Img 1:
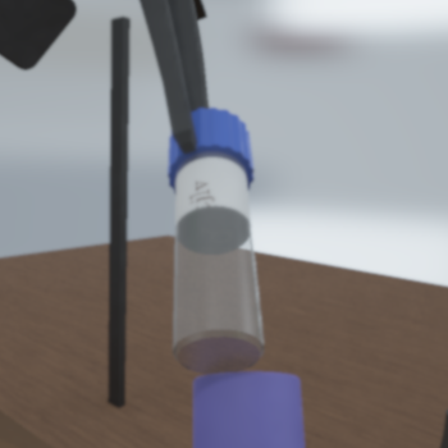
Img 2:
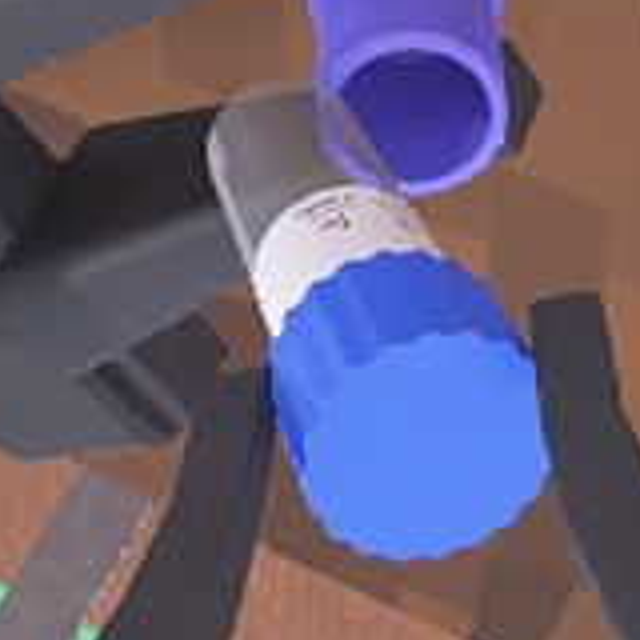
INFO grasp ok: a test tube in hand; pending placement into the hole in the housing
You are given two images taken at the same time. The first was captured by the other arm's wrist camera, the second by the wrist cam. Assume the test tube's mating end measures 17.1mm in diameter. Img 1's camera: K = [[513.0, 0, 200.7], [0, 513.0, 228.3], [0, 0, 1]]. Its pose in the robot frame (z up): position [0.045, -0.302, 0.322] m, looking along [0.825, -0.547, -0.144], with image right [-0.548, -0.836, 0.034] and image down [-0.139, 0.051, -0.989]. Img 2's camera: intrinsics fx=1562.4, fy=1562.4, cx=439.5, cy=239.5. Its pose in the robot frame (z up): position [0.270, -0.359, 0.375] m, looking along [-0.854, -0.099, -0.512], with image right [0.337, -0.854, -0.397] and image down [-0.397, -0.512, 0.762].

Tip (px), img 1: [218, 356]
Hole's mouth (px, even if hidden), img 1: [246, 379]
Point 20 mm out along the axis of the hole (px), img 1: [243, 286]
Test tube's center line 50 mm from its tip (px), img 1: [210, 171]
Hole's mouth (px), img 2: [412, 118]
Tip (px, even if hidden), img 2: [282, 144]
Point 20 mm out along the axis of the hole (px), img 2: [417, 223]
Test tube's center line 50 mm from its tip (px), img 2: [395, 373]
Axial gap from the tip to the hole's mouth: 2 mm
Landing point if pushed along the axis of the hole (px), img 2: [283, 133]
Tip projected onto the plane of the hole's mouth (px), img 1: [218, 369]
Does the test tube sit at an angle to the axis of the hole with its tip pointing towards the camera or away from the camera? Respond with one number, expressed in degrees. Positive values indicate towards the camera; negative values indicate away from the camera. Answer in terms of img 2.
-10
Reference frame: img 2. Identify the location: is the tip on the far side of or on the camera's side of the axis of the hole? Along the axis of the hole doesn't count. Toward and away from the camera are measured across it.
Far side
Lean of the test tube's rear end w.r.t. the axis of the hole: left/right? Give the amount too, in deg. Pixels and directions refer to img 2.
Right, 13 degrees
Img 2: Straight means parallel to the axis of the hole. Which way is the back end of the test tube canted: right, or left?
It's canted right.
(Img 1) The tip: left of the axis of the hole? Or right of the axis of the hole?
Left
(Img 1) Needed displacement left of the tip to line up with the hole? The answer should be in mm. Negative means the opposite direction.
-5
